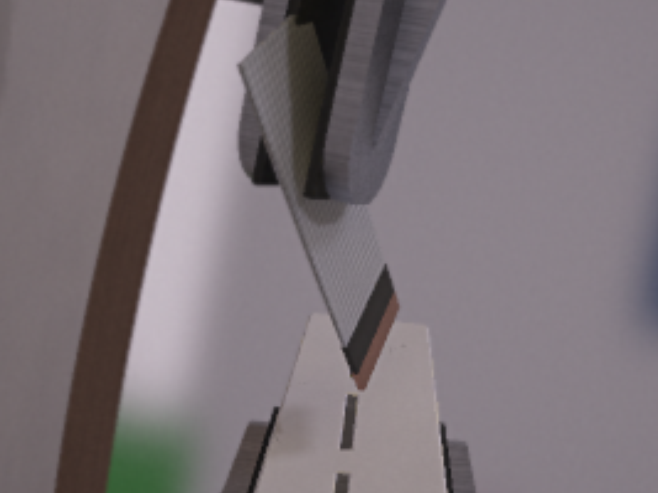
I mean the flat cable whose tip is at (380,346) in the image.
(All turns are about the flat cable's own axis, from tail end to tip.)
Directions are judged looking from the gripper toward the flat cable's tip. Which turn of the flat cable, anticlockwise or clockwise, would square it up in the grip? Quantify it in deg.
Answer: clockwise, 5 degrees
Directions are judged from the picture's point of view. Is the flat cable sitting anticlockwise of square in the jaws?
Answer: yes
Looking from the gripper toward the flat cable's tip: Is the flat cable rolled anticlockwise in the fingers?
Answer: yes
